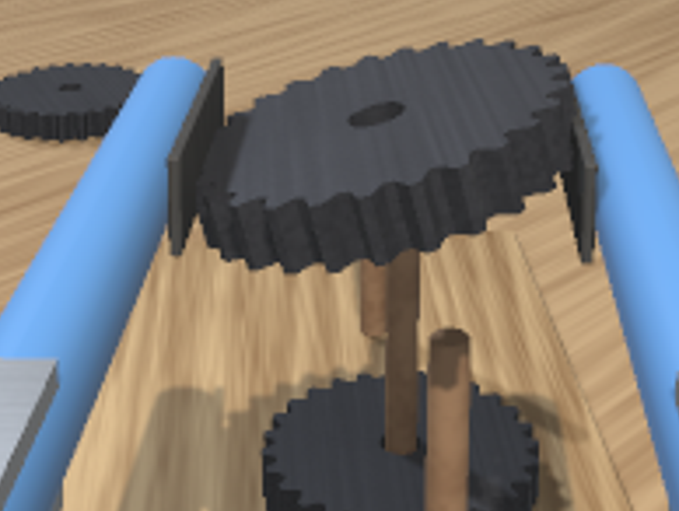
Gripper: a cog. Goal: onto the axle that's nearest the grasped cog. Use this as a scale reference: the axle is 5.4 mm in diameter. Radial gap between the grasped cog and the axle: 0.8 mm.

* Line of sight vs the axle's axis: 61°
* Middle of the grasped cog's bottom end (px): (392, 174)
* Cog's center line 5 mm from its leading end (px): (382, 136)
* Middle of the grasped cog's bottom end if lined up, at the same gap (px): (453, 162)
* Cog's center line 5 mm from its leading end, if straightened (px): (393, 135)
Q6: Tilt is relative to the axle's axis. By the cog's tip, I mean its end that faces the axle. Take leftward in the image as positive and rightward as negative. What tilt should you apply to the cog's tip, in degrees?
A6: 15°
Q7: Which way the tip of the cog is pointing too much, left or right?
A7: It points too much to the right.
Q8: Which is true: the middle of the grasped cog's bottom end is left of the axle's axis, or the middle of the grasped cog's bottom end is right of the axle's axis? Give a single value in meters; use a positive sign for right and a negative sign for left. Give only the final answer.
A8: -0.007
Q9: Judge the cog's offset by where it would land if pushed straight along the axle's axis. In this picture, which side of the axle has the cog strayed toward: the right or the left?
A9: It has strayed toward the left.
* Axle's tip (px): (450, 336)
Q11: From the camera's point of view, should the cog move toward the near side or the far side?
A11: Toward the far side.
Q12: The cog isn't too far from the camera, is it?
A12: No, it isn't.
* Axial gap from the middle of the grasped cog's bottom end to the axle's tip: 0.023 m
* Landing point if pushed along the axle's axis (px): (390, 353)
